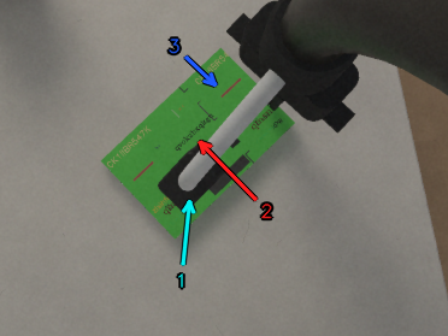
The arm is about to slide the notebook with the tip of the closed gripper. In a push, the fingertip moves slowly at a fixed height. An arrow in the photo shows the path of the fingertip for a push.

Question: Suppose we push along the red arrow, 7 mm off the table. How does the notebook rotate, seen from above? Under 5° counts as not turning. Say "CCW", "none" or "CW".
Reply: none
